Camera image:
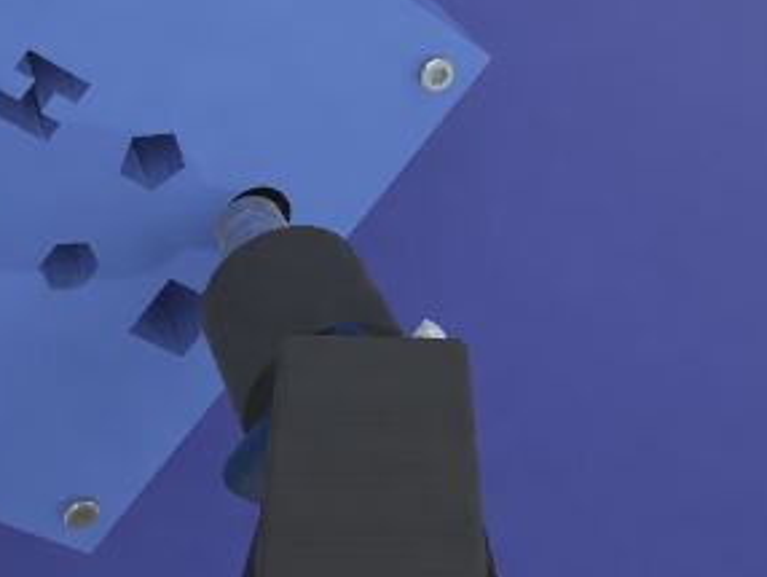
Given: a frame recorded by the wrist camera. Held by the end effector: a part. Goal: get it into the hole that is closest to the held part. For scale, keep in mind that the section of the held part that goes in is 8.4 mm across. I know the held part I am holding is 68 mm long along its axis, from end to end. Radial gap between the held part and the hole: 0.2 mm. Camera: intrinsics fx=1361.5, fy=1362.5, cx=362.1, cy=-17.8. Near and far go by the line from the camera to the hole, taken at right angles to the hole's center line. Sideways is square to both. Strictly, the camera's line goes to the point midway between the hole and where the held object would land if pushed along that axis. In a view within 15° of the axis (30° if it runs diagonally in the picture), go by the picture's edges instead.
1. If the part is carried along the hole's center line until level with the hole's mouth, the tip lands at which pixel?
[247, 223]
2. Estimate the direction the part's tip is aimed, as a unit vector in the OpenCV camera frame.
[-0.34, -0.41, 0.85]
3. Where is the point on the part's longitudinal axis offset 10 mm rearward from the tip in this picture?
[271, 272]
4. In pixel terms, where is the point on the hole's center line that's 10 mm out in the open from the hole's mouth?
[280, 263]
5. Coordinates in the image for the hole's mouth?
[256, 218]
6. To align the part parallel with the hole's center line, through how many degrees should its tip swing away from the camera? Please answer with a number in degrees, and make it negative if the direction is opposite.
1.7
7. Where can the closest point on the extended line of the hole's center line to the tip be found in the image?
[257, 219]
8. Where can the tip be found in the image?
[247, 224]
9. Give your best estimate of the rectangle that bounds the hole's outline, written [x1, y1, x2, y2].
[221, 186, 291, 249]
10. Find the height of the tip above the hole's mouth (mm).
0.3
